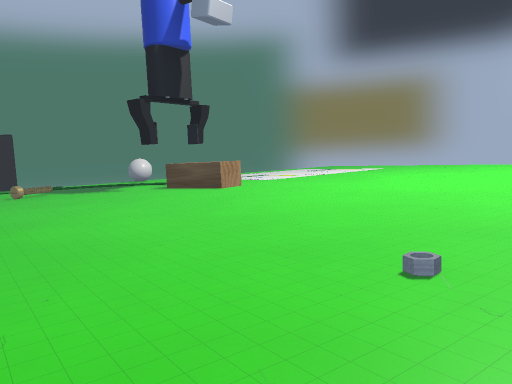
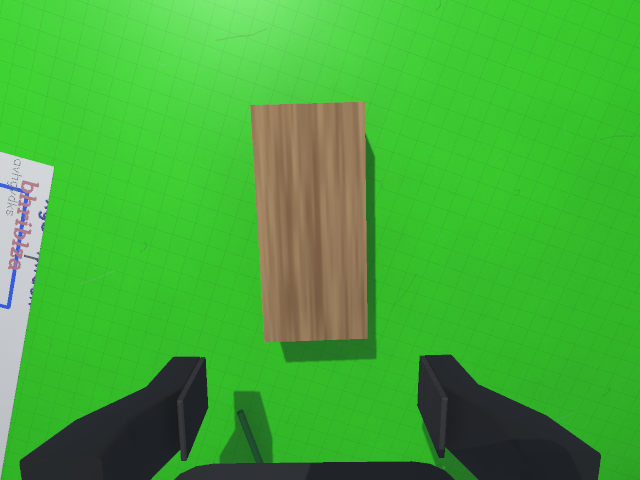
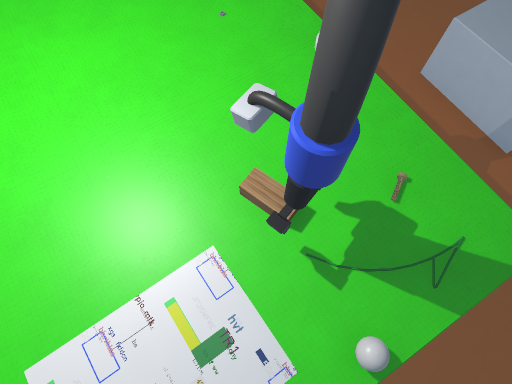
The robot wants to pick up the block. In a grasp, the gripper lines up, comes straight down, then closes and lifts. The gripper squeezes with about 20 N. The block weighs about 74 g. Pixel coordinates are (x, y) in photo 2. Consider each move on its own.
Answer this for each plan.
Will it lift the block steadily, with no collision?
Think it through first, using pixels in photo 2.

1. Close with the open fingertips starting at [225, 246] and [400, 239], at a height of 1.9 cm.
Way in: clear.
The fingers overlap it by 1.3 cm from their tips.
Width at the pads: 4.1 cm
Once gripped, the pads press on it head-on.
Weight: about 74 g
Center of mass: [312, 221], 0.9 cm horizontally from the middle of where it's gripped
The pads can hold that.
Answer: Yes

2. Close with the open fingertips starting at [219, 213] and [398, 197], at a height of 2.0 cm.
Way in: clear.
The fingers overlap it by 1.2 cm from their tips.
Width at the pads: 4.1 cm
Once gripped, the pads press on it head-on.
Weight: about 74 g
Center of mass: [312, 221], 0.8 cm horizontally from the middle of where it's gripped
The pads can hold that.
Answer: Yes

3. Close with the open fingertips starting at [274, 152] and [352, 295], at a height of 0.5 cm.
Way in: a finger hits the block at [367, 313].
Answer: No

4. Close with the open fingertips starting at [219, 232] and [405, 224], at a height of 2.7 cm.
Way in: clear.
The fingers overlap it by 0.5 cm from their tips.
Width at the pads: 4.1 cm
Once gripped, the pads press on it head-on.
Weight: about 74 g
Center of mass: [312, 221], 0.1 cm horizontally from the middle of where it's gripped
The pads can hold that.
Answer: Yes

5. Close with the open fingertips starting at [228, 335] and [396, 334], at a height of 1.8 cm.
Way in: clear.
The fingers overlap it by 1.4 cm from their tips.
Width at the pads: 4.1 cm
Once gripped, the pads press on it head-on.
Weight: about 74 g
Center of mass: [312, 221], 4.5 cm horizontally from the middle of where it's gripped
The pads can hold that.
Answer: Yes

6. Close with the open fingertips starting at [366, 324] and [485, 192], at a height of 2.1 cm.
Way in: a finger hits the block at [367, 338].
Answer: No
